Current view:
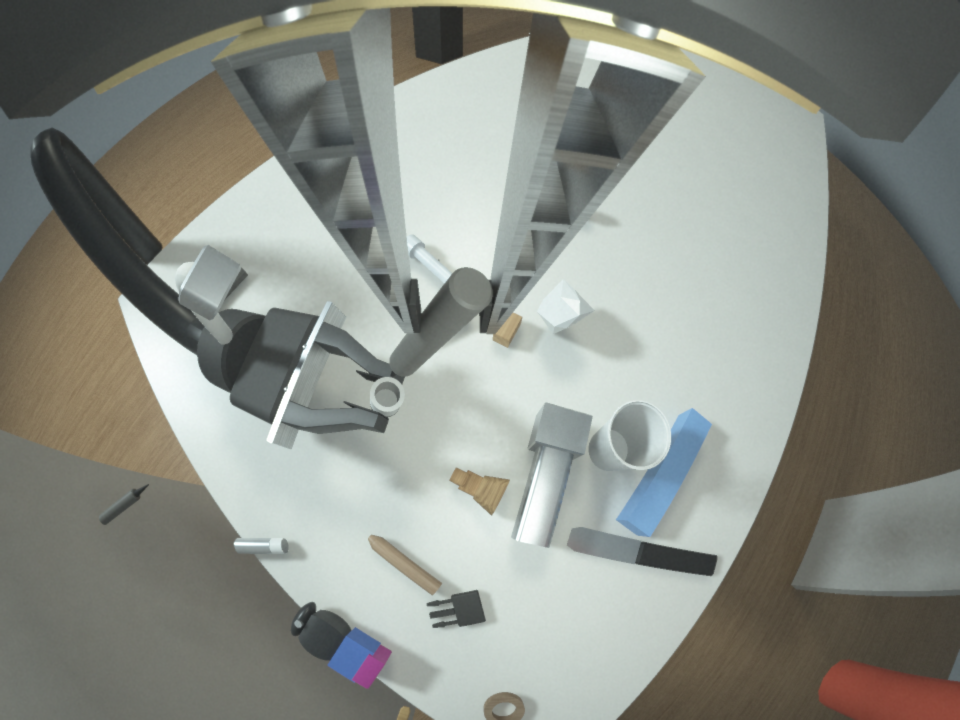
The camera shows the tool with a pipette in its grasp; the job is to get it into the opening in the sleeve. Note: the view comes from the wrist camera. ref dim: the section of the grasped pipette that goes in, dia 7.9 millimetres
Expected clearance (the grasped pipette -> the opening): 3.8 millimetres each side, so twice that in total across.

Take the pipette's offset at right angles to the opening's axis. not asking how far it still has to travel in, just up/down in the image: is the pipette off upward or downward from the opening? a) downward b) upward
b
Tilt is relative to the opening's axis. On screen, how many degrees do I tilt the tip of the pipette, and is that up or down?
2°, up
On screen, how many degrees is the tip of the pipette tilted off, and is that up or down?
2°, down
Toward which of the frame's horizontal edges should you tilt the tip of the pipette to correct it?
Toward the top edge
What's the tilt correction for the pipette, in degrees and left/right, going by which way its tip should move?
9° right
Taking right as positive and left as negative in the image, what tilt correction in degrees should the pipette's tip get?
9°
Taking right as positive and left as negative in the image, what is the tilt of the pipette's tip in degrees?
-9°
